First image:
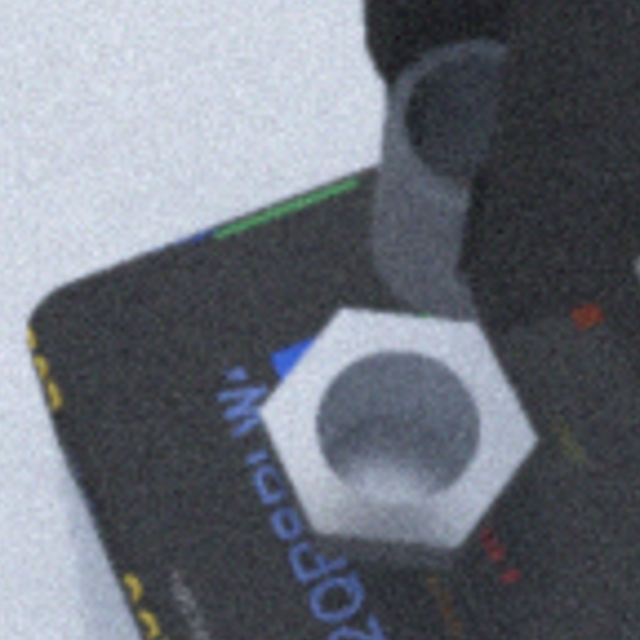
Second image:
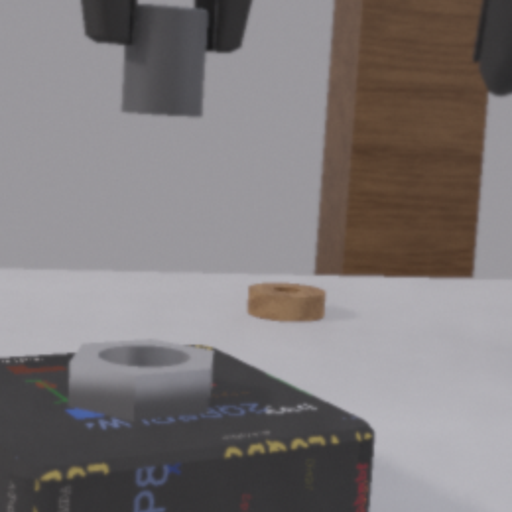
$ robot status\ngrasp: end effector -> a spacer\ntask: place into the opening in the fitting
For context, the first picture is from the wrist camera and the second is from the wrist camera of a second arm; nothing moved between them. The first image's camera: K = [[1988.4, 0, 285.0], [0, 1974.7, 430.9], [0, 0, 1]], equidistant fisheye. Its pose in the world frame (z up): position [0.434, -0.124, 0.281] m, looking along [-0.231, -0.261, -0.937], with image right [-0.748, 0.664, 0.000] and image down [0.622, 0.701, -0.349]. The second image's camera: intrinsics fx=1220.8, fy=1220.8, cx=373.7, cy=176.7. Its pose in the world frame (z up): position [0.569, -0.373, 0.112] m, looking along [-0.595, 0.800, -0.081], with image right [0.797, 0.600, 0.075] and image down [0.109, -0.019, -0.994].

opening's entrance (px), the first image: (398, 425)
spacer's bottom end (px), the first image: (461, 240)
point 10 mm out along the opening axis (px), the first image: (402, 397)
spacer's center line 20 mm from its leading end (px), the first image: (480, 144)
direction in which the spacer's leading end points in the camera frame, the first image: [-0.01, 0.36, 0.93]
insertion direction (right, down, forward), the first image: [0.00, 0.35, 0.94]
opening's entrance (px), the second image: (144, 355)
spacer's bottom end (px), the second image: (161, 114)
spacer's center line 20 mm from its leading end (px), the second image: (166, 26)
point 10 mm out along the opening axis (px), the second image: (147, 313)
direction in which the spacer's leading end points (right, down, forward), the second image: [-0.07, 1.00, 0.07]
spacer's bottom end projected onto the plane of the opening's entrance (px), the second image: (147, 352)
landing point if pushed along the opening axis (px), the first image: (425, 430)
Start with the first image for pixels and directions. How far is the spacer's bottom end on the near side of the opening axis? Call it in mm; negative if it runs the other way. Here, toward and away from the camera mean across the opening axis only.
0.0
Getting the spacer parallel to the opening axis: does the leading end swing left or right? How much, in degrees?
right, 1 degree
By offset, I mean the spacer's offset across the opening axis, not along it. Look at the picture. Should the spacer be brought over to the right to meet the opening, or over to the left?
left
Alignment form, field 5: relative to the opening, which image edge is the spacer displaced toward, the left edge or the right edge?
Right edge
